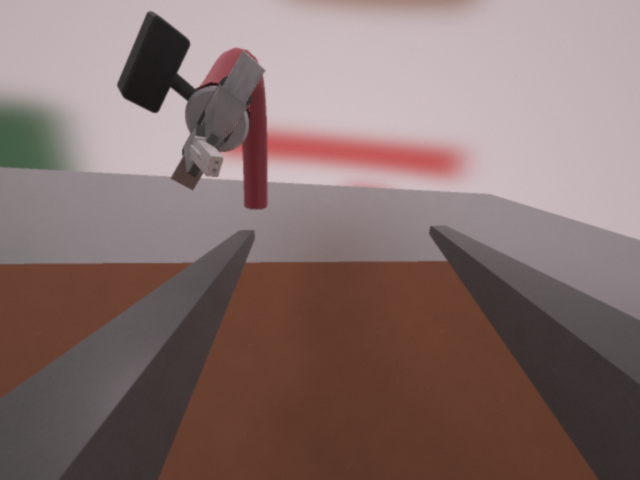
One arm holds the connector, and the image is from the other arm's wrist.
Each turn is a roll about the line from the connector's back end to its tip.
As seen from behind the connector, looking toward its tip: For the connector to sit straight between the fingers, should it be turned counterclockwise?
yes
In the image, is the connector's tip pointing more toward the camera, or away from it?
toward
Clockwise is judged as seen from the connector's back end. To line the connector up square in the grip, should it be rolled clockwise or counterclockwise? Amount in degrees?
17 degrees counterclockwise
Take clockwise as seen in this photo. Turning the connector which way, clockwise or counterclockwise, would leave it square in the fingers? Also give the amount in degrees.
17 degrees clockwise
